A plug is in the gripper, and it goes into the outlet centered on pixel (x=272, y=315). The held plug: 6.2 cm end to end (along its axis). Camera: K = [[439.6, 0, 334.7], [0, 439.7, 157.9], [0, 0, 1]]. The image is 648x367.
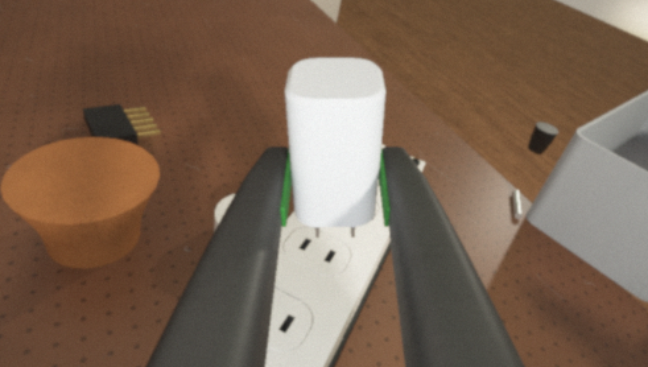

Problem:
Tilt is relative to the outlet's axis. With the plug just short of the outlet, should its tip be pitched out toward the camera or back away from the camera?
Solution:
Out toward the camera
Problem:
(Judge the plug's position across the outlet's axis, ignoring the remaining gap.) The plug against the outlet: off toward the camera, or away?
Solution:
away
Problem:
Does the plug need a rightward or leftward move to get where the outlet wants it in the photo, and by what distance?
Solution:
Leftward, 15 mm
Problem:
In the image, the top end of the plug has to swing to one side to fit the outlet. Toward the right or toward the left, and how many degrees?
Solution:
Toward the right, 11°
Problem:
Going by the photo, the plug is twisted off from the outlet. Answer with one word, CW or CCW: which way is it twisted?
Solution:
CCW
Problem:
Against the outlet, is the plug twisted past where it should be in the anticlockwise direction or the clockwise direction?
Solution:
anticlockwise
